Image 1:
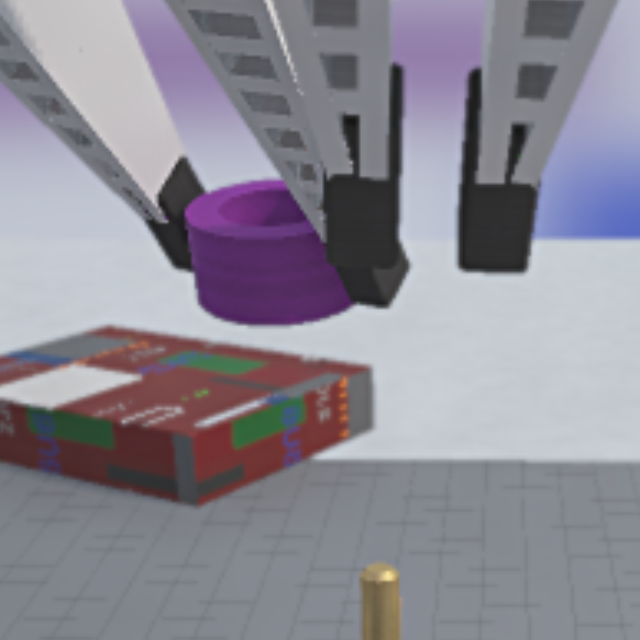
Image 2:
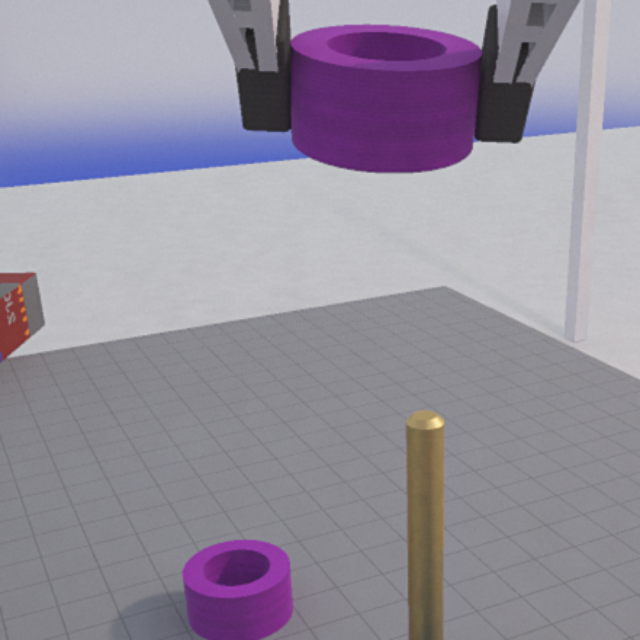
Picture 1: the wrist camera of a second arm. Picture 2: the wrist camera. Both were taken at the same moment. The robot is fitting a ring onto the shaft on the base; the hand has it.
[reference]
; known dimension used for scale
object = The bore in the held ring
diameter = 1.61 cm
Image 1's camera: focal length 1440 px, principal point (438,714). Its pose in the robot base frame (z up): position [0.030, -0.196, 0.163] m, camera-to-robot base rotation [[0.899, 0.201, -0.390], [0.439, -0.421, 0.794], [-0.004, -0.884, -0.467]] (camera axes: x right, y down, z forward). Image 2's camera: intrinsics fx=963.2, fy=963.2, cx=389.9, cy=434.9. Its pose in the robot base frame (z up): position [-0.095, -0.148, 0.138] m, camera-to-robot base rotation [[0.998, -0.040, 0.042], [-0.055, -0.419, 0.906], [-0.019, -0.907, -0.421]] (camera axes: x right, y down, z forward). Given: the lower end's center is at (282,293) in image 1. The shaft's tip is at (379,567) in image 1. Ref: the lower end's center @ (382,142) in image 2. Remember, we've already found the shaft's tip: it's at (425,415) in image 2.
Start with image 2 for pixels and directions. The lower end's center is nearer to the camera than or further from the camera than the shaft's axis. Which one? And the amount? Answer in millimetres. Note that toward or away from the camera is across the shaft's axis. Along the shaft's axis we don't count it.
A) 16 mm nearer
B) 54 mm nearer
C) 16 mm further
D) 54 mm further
A
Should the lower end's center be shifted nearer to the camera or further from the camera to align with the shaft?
further
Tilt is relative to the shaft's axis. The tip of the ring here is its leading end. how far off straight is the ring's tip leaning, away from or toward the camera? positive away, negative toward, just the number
+10°
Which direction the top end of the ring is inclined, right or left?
It is inclined to the right.
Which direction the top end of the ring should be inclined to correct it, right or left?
It should be inclined to the left.
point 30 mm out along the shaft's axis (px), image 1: (375,397)
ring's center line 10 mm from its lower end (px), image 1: (275,227)
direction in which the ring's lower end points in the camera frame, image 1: [0.03, 0.78, 0.62]
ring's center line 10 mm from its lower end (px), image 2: (385,69)
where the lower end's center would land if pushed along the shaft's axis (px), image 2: (389,454)
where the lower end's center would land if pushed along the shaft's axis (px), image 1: (298,591)
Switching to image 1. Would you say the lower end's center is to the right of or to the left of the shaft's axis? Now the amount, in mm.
14 mm left
